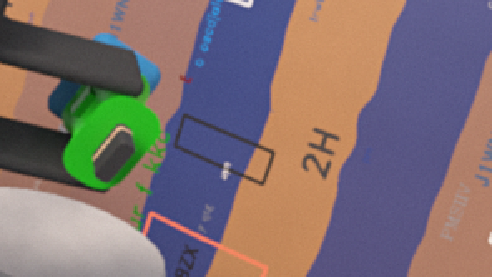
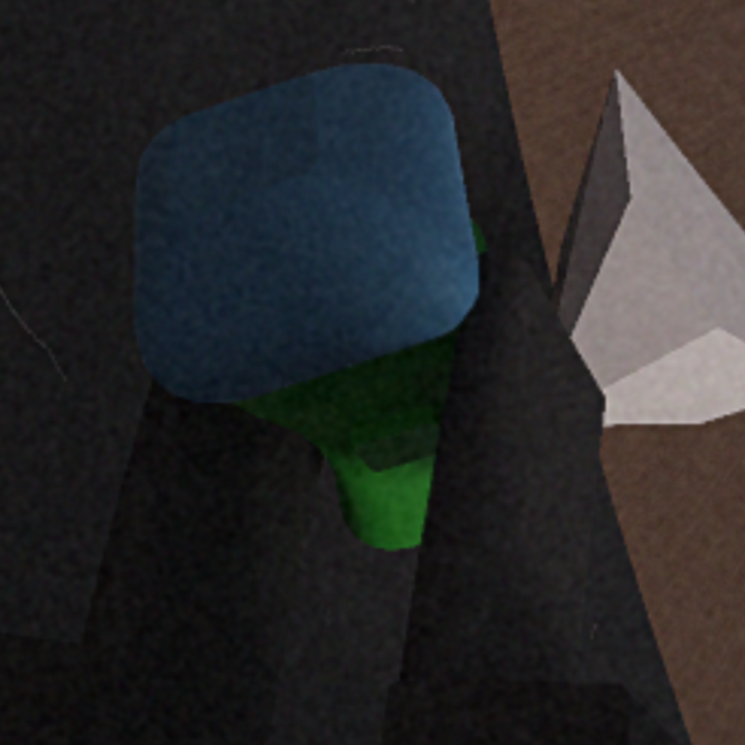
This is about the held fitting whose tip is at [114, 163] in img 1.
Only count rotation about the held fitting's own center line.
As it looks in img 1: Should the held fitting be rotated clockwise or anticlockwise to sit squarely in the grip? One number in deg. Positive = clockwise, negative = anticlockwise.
-20
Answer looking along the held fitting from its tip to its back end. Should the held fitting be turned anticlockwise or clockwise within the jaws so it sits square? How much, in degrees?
20° anticlockwise
